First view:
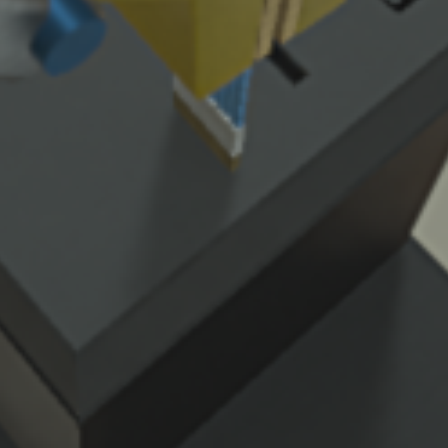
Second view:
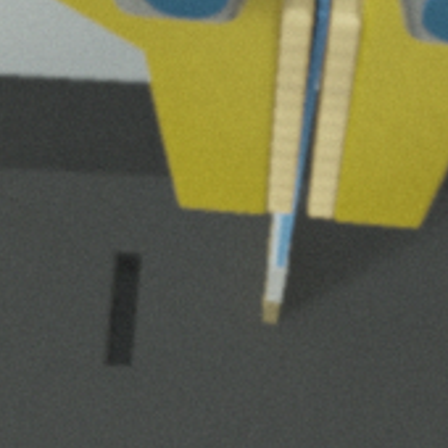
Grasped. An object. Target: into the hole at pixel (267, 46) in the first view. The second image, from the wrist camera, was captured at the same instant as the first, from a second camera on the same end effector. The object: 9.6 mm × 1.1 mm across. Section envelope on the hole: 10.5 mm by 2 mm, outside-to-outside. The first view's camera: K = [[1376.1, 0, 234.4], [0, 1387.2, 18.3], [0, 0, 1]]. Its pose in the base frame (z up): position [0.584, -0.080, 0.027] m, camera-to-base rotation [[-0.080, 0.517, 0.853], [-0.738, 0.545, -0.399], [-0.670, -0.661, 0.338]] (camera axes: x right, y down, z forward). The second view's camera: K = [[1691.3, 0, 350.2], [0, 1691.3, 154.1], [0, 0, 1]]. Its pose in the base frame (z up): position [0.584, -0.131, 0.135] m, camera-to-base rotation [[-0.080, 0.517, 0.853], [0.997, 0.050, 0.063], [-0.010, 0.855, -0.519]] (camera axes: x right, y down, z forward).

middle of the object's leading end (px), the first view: [206, 136]
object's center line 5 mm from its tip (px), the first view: [207, 115]
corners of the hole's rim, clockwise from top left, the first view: [228, 19], [242, 9], [307, 74], [294, 84]
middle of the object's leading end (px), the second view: [274, 271]
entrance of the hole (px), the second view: [124, 305]
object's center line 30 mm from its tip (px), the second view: [308, 75]
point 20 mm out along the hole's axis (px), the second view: [115, 185]
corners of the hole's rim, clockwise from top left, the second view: [118, 249], [141, 250], [132, 363], [107, 362]
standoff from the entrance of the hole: 0.2 mm
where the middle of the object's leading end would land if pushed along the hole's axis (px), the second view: [274, 272]
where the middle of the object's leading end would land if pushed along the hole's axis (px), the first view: [205, 137]
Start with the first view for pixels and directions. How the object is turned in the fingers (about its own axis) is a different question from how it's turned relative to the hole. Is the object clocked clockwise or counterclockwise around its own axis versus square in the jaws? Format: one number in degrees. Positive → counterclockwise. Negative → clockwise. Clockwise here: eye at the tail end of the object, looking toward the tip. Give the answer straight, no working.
0
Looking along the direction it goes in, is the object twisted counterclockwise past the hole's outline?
No.
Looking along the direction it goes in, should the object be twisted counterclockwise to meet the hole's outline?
Yes.
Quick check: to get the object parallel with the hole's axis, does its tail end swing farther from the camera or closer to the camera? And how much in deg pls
farther, 2°
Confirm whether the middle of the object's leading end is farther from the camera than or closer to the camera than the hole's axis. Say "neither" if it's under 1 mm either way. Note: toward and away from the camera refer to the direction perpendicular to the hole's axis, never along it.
closer
